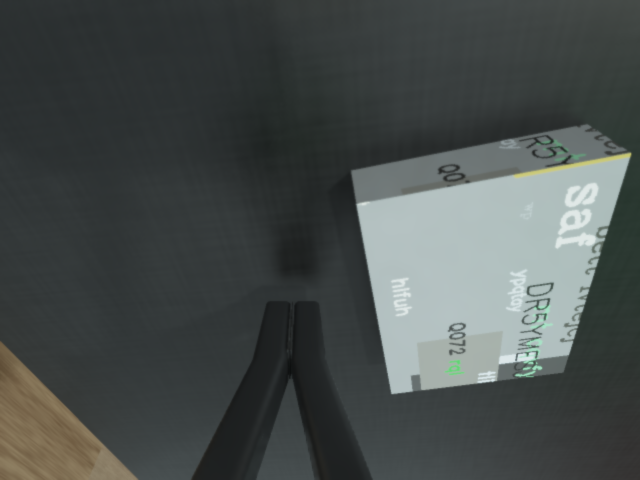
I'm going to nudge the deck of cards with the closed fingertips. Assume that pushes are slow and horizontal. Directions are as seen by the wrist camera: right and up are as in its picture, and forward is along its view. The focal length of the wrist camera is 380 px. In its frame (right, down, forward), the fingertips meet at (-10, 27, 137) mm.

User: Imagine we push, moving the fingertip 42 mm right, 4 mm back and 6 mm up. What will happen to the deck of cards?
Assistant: It slides along with almost no turn.

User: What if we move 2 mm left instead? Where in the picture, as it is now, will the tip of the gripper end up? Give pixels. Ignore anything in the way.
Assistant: (288, 315)

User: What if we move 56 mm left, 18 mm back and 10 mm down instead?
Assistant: (110, 360)
